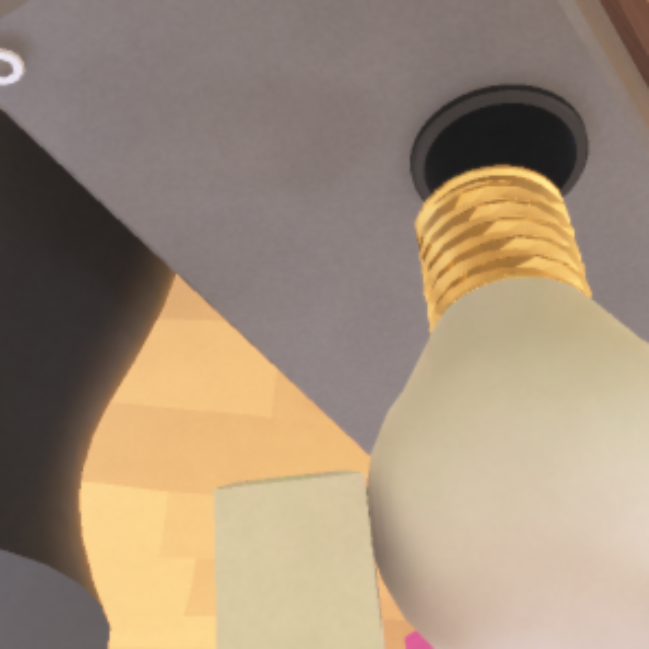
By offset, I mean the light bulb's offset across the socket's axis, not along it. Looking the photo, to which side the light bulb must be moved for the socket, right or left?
Right

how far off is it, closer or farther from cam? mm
closer, 5.2 mm
